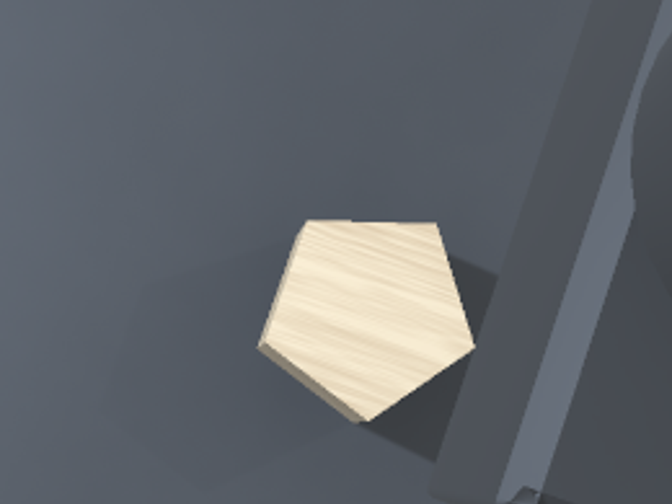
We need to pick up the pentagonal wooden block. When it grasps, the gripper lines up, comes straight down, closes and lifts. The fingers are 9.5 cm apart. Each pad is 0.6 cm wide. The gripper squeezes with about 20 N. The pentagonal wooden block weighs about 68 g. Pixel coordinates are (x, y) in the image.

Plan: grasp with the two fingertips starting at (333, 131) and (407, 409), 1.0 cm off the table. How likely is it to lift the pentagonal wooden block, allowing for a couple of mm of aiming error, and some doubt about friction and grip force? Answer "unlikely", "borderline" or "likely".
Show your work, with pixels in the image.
Way in: clear.
The fingers overlap it by 3.1 cm from their tips.
Width at the pads: 5.3 cm
Once gripped, the pads press on it about 20° from head-on.
Weight: about 68 g
Center of mass: (362, 315), 0.8 cm horizontally from the middle of where it's gripped
The pads can hold that.
Answer: likely
